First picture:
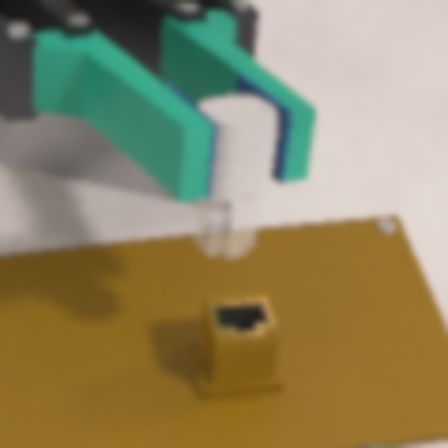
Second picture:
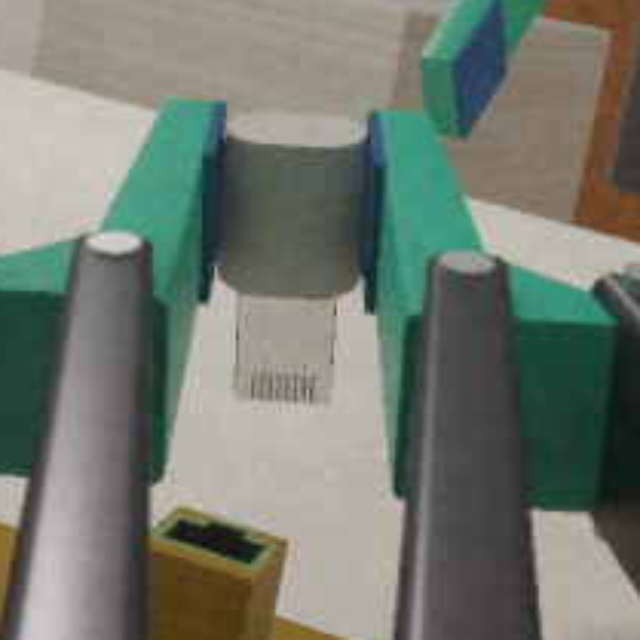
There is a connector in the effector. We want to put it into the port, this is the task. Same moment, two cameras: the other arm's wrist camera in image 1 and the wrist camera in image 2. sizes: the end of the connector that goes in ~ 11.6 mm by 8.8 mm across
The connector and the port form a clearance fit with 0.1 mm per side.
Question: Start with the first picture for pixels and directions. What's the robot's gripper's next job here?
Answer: Tilt the connector's upper end 12° to the near side, pivoting on its bottom. Turn it 17° clockwise, as seen from its upper end. Shift the connector 0.0057 m right. Then guide it straight in.
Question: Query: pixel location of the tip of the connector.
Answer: [223, 245]
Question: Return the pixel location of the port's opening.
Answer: [241, 314]
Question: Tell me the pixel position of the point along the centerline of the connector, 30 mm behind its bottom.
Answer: [236, 124]
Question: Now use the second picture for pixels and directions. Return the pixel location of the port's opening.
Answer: [214, 541]
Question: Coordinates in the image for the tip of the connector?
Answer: [282, 391]
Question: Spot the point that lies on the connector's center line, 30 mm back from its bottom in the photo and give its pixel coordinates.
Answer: [294, 157]
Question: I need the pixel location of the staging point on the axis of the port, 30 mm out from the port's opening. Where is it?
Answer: [258, 312]
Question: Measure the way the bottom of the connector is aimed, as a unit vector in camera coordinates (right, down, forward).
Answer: [-0.04, 0.96, 0.28]
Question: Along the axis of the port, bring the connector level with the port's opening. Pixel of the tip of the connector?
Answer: [249, 559]
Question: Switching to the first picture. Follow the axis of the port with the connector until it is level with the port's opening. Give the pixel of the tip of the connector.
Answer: [218, 311]
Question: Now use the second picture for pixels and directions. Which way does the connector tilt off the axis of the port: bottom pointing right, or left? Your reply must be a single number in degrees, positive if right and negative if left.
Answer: 7
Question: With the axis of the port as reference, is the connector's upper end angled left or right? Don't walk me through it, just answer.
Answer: Left
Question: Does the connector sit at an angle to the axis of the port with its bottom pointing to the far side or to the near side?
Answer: Far side
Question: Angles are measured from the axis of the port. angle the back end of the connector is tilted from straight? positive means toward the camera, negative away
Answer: +10°
